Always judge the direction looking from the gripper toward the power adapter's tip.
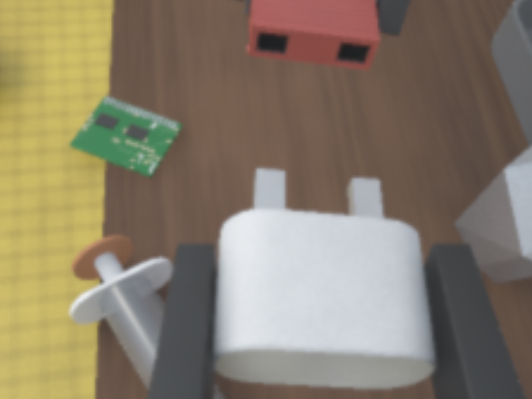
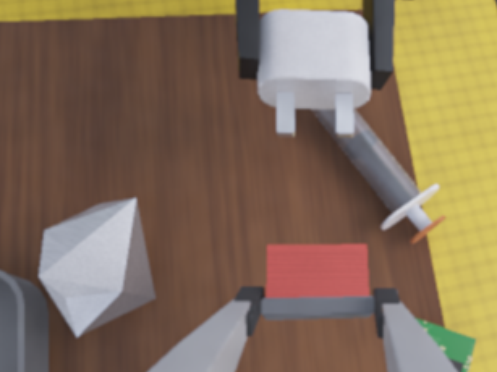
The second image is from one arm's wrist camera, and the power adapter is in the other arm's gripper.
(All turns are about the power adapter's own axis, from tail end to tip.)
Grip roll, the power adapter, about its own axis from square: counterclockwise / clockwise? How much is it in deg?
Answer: 7° clockwise
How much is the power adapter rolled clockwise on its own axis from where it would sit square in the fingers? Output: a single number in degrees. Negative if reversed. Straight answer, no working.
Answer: 7
